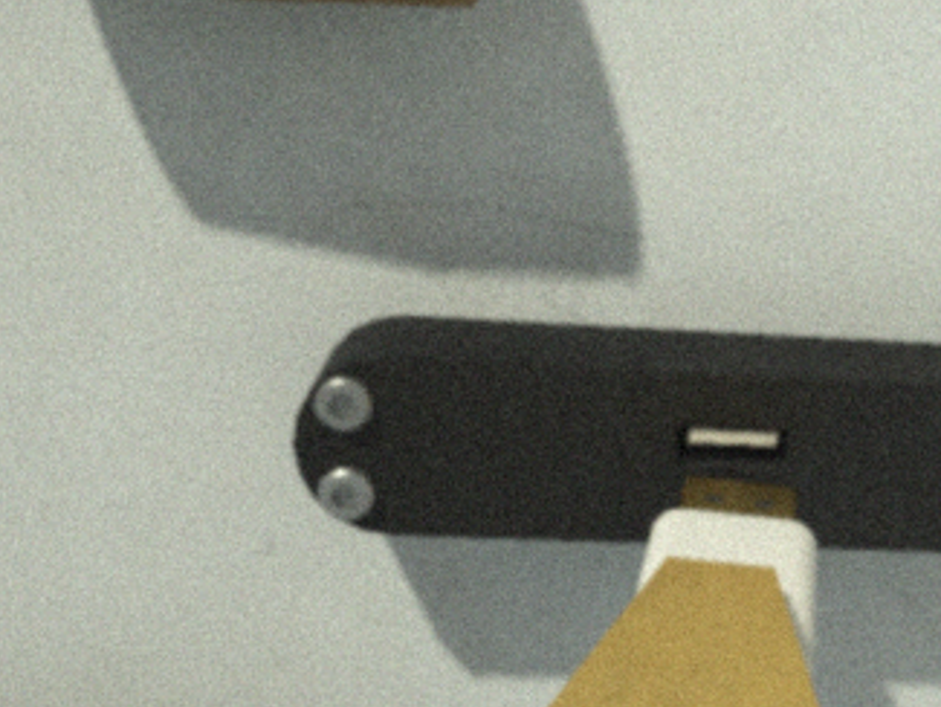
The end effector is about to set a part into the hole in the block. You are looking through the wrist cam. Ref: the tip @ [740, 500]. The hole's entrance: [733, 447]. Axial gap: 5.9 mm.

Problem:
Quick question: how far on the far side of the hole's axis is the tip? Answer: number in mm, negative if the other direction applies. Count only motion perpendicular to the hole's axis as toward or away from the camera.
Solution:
4
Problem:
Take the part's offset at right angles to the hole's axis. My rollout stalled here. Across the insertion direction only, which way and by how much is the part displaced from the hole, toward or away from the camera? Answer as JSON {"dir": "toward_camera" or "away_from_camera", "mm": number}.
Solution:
{"dir": "away_from_camera", "mm": 4}
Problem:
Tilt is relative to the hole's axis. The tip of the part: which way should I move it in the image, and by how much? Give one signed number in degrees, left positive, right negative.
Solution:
8°
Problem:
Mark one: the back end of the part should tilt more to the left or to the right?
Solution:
right
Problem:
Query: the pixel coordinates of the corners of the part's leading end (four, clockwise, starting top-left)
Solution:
[686, 475], [797, 487], [793, 525], [683, 514]
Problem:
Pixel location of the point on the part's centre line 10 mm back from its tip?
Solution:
[735, 538]
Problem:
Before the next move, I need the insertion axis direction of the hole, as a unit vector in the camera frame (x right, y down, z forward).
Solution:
[-0.14, -0.39, 0.91]
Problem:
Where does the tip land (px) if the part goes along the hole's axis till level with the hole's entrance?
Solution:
[736, 481]
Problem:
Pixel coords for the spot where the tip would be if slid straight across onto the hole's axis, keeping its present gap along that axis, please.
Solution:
[737, 465]
